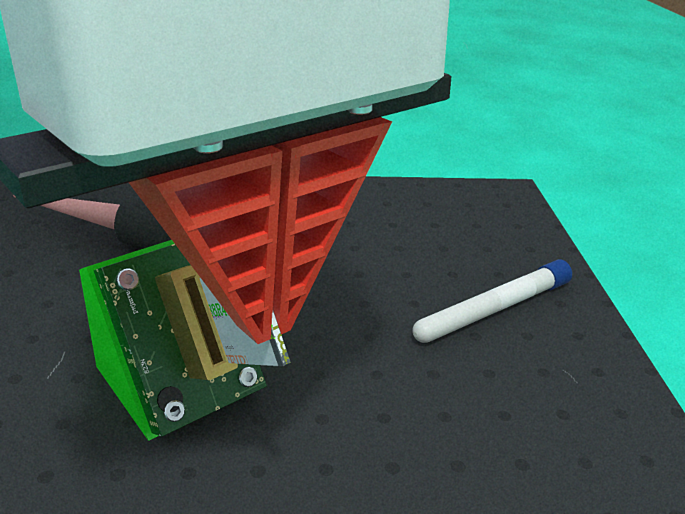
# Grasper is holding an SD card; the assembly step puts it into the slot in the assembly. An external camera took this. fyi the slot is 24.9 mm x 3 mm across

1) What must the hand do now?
It's lined up and straight, so slide it straight in.

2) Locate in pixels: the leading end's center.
(217, 319)

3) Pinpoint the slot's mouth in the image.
(204, 321)

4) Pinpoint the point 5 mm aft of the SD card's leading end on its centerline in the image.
(224, 319)

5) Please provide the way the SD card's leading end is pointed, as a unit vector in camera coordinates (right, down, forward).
[-0.53, 0.10, 0.84]

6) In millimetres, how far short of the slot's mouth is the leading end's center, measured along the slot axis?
9.6 mm

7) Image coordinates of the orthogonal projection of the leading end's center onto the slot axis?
(218, 320)

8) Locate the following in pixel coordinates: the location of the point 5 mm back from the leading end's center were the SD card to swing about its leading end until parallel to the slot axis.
(224, 319)

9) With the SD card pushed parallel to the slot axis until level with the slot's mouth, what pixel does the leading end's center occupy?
(204, 320)
